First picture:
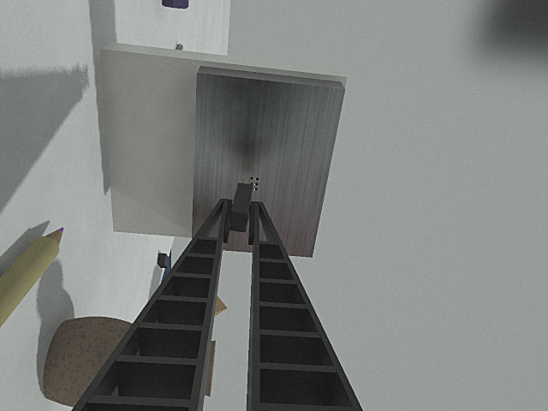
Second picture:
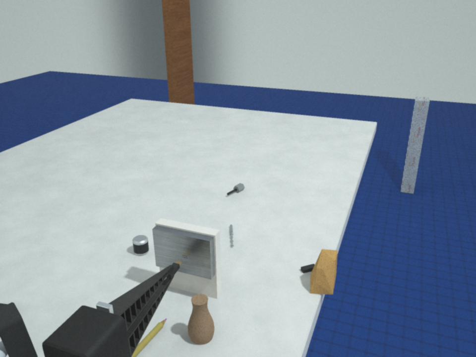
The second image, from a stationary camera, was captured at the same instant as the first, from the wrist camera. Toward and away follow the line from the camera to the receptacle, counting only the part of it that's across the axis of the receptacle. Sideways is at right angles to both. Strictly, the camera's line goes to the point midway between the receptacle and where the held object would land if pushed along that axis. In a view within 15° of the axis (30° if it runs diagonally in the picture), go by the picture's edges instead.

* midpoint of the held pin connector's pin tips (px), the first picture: [246, 184]
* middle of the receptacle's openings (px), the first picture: [253, 184]
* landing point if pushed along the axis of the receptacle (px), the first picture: [247, 176]
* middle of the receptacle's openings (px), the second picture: [184, 256]
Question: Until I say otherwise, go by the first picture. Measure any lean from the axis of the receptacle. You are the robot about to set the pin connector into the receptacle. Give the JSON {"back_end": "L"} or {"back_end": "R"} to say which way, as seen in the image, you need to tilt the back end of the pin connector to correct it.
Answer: {"back_end": "R"}
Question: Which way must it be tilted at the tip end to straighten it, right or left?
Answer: left
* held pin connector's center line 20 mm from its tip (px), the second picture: [172, 271]
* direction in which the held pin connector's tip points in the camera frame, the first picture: [0.04, -0.48, 0.87]
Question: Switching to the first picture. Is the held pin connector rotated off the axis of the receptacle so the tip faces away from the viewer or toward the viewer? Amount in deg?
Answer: 0.1° away
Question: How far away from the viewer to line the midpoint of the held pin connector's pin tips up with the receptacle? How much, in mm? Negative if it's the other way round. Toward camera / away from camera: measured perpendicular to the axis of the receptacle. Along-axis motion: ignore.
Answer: 3.8
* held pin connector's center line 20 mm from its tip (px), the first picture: [241, 208]
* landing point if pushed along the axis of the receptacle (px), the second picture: [182, 258]
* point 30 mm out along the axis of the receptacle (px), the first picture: [252, 220]
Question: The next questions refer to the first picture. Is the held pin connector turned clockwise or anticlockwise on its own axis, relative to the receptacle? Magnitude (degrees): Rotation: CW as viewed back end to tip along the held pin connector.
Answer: 0.6° anticlockwise
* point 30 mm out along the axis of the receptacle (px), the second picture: [173, 269]
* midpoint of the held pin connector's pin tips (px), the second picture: [179, 261]
